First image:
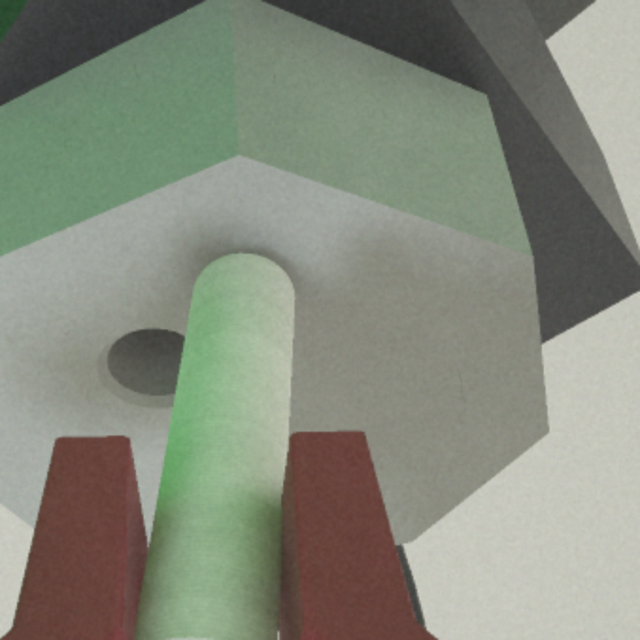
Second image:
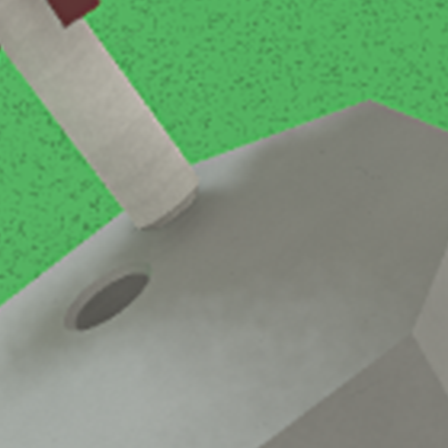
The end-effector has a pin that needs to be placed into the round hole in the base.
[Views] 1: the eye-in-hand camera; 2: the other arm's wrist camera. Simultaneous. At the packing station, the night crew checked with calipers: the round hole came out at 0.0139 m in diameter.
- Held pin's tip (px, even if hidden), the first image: [244, 291]
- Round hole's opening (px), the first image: [155, 371]
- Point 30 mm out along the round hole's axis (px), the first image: [151, 558]
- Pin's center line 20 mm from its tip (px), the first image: [232, 403]
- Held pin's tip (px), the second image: [173, 210]
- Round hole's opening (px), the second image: [107, 296]
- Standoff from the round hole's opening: 1.0 mm
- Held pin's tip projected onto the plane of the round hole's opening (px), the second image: [176, 215]
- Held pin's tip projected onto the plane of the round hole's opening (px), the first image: [244, 286]
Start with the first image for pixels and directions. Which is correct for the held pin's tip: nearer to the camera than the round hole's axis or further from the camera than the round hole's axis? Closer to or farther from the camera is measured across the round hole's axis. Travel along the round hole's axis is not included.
Nearer
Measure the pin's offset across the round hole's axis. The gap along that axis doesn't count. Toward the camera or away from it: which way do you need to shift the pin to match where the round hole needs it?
Away
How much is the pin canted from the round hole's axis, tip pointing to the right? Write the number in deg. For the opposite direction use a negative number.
+6
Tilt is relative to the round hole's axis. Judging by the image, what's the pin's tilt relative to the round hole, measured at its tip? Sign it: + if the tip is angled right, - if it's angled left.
6°
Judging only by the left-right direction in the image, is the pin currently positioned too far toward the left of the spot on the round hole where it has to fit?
No
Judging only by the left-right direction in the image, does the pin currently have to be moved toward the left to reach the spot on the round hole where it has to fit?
Yes
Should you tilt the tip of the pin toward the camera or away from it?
toward
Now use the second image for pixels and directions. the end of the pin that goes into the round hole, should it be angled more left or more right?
left
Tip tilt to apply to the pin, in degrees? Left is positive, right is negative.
+3°
